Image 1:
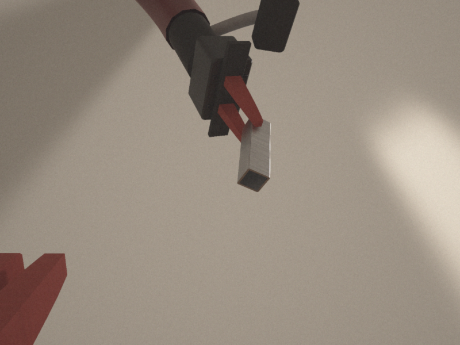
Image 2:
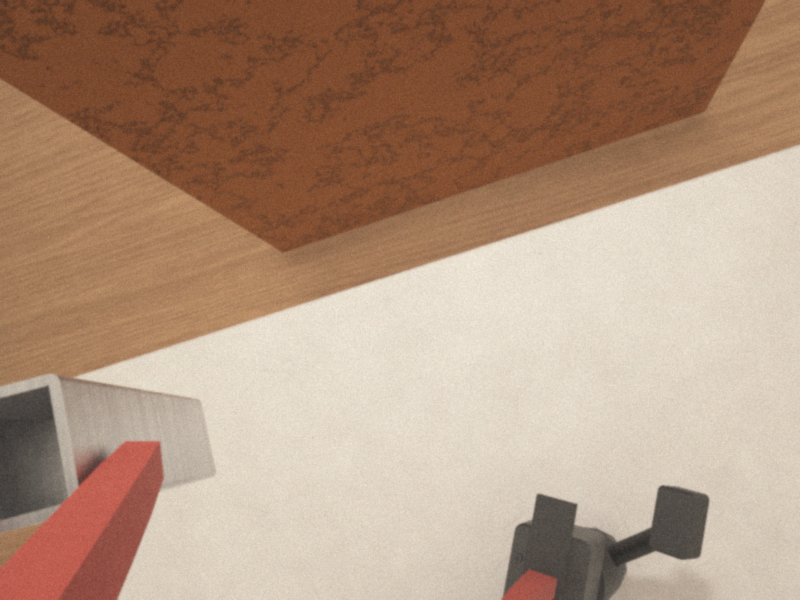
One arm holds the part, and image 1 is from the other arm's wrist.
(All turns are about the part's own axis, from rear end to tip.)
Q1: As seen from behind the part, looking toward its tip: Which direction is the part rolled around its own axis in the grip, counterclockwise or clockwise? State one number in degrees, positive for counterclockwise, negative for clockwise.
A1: 16

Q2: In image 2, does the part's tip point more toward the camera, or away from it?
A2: Away

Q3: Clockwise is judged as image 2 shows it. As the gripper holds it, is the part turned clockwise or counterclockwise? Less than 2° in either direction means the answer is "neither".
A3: Counterclockwise

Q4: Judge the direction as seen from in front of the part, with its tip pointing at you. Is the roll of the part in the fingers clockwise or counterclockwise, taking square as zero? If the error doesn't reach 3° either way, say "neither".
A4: Clockwise

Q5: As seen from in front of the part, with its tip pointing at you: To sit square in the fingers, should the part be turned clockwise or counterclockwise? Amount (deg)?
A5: 16° counterclockwise
